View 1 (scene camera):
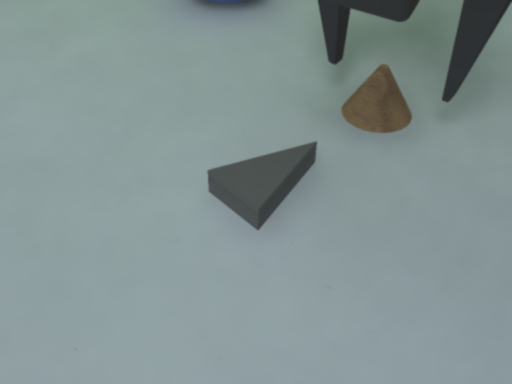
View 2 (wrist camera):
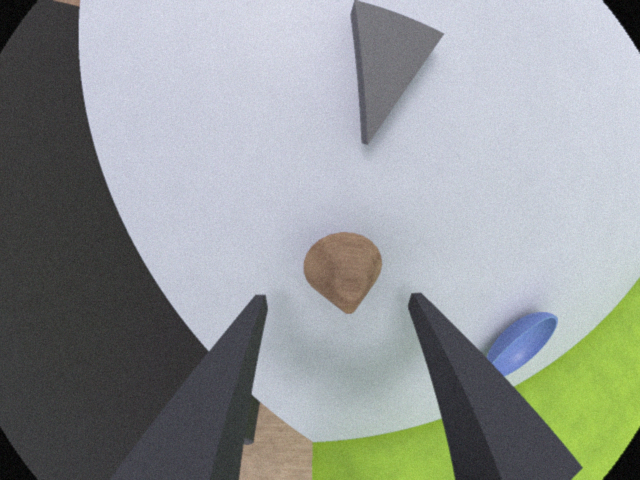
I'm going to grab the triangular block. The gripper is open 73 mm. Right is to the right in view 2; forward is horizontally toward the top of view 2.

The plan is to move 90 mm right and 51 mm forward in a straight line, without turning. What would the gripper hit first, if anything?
Nothing
